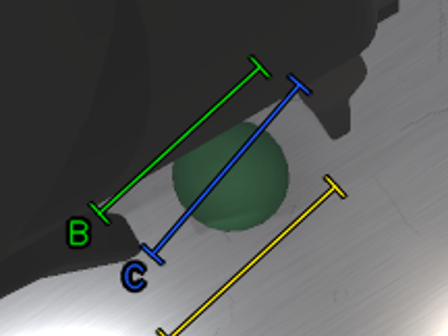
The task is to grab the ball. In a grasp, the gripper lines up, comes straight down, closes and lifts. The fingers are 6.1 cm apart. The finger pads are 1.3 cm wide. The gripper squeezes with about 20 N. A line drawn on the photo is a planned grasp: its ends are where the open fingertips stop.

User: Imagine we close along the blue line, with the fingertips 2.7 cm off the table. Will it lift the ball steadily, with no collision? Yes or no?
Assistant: No
